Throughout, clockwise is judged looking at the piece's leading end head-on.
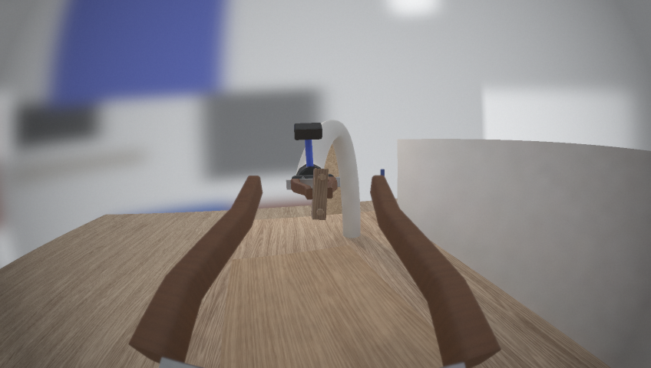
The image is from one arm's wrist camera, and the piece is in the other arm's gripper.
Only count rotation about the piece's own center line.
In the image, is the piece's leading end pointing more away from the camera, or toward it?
toward
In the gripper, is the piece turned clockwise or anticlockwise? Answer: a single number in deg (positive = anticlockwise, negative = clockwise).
-6
